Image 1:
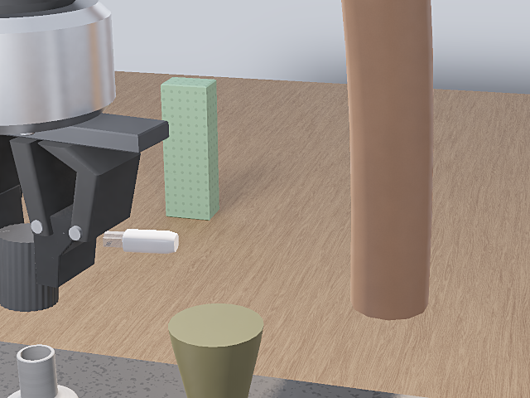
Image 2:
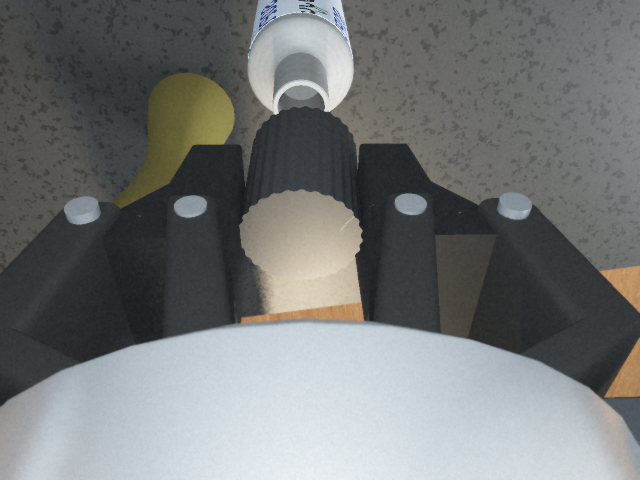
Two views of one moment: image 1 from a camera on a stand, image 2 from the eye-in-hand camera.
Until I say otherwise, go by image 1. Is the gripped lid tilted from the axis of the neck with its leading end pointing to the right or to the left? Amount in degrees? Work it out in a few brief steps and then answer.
Leading end at [28, 300]
20 mm back along its center line: [28, 247]
If it were straight, that would be at [23, 248]
The difference has a component of 4.4 px to the right
At about 2.92 px/mm, that's 4.4 / 2.92 = 1.5 mm
Its tail end leans asin(1.5 / 20) = 4° that way, so its leading end points to the left
=> left, 4 degrees
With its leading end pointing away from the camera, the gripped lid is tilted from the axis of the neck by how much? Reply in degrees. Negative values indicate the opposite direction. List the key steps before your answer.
Leading end at [28, 300]
20 mm back along its center line: [28, 247]
If it were straight, that would be at [23, 248]
The difference has a component of 0.7 px further from the camera
At about 1.06 px/mm, that's 0.7 / 1.06 = 0.7 mm
Its tail end leans asin(0.7 / 20) = 2° that way, so its leading end points nearer to the camera
=> -2
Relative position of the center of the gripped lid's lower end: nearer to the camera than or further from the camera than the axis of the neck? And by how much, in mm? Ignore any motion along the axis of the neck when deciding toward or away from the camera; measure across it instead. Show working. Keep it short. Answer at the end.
Image 1: leading end at [28, 300], neck at [35, 353]
Image 2: leading end at [304, 152], neck at [301, 107]
Let g be the gap along the axis, d the offset away from image 1's camera, and s the offset to the right in image 1
s ≈ -0.7 mm
In image 1 it looks 19.0 mm out along the axis: 0.89 g + 0.46 d = 19.0
In image 2 it looks 0.5 mm across the axis (right is positive): 0.63 d - 0.78 s = 0.5
Solving: g = 21.4 mm, d = -0.1 mm
=> nearer, 0.1 mm
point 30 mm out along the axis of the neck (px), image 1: [28, 278]
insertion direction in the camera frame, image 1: [0.01, 0.94, 0.34]
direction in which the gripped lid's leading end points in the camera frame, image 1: [-0.06, 0.96, 0.29]
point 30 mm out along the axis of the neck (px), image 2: [302, 177]
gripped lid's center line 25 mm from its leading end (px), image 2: [300, 236]
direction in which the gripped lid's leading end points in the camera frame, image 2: [0.01, -0.69, 0.72]
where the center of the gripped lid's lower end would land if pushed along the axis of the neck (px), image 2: [303, 105]
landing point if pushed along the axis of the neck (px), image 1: [33, 353]
